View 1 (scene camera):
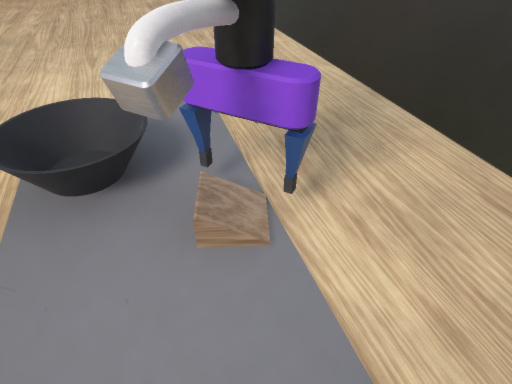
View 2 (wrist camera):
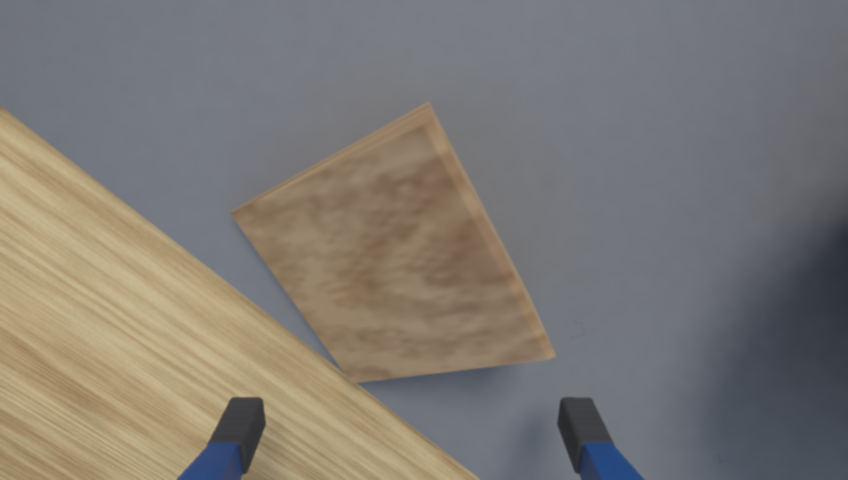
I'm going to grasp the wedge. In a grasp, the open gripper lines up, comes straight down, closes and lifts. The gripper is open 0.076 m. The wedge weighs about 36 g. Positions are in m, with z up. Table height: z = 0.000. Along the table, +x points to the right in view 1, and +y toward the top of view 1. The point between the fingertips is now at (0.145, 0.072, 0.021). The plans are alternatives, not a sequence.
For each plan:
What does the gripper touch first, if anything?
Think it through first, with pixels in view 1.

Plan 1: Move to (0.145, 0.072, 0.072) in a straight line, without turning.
Path of the gripper's tip: (246, 176) to (245, 125)
Height above the table: 0.021 m to 0.072 m
Nothing is in the way.
Answer: Nothing

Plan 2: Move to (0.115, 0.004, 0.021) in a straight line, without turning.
Path of the gripper's tip: (246, 176) to (203, 231)
Height above the table: 0.021 m to 0.021 m
Nothing is in the way.
Answer: Nothing

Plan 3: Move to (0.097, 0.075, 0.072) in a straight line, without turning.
Path of the gripper's tip: (246, 176) to (186, 122)
Height above the table: 0.021 m to 0.072 m
Nothing is in the way.
Answer: Nothing
